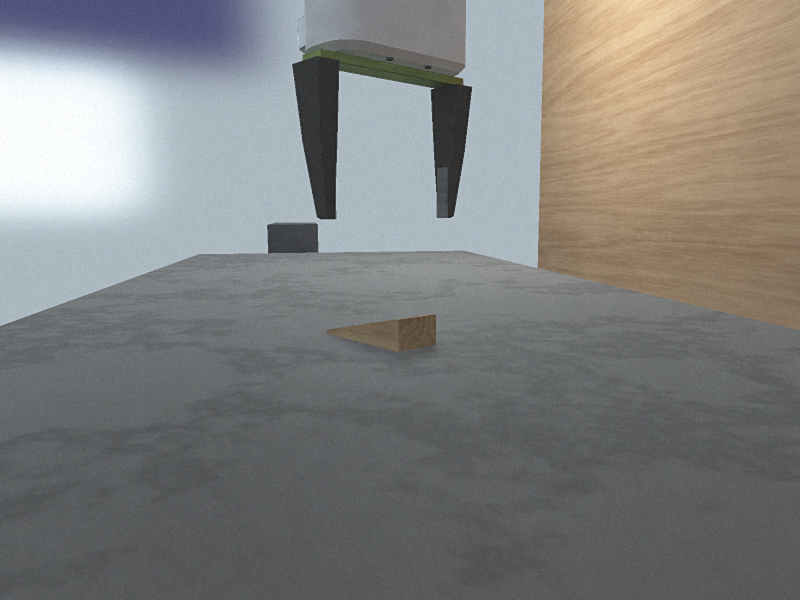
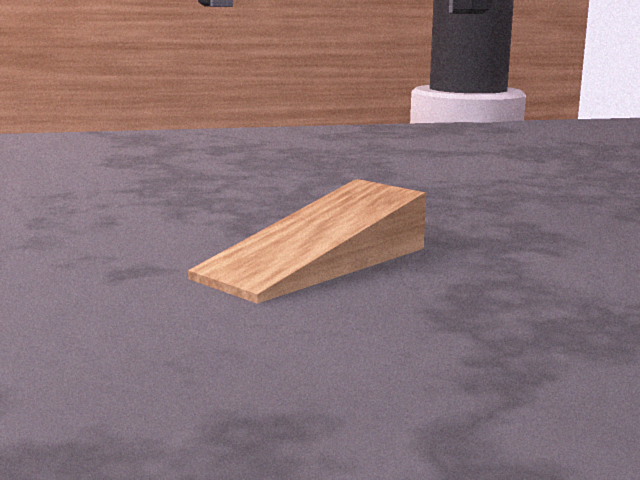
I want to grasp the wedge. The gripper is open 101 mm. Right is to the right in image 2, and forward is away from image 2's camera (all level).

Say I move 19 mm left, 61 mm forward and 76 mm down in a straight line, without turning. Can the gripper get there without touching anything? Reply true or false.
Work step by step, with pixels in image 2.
Path of the gripper's tip: (327, 9) to (279, 192)
Height above the table: 86 mm to 9 mm
After 84 mm, a finger hits the wedge at (386, 187).
Answer: false
